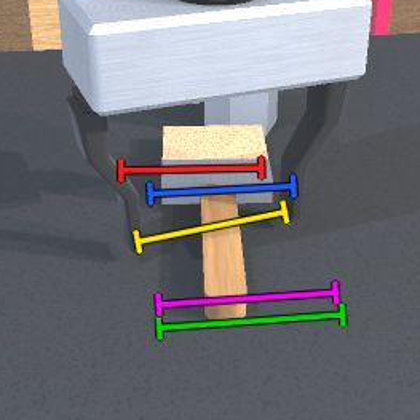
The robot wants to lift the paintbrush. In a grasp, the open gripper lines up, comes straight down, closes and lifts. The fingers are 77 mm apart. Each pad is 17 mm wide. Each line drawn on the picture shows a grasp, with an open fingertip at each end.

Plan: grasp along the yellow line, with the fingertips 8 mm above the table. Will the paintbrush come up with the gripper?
Yes
